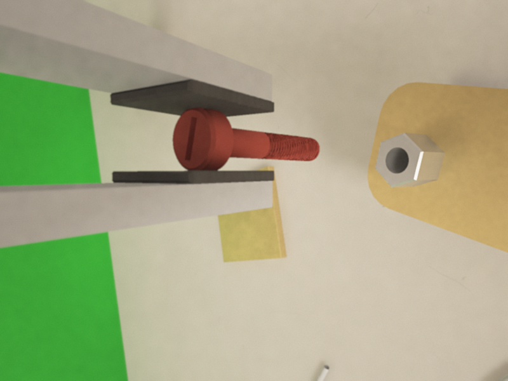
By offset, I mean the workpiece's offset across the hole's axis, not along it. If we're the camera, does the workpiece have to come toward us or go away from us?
toward us

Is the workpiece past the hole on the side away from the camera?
Yes

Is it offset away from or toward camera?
Away

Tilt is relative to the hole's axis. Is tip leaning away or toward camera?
away

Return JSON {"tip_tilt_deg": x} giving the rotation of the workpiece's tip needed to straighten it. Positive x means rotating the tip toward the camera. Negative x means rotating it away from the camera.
{"tip_tilt_deg": 13}

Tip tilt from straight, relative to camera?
13° away from the camera.

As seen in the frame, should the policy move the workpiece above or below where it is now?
Below

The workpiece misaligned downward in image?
No
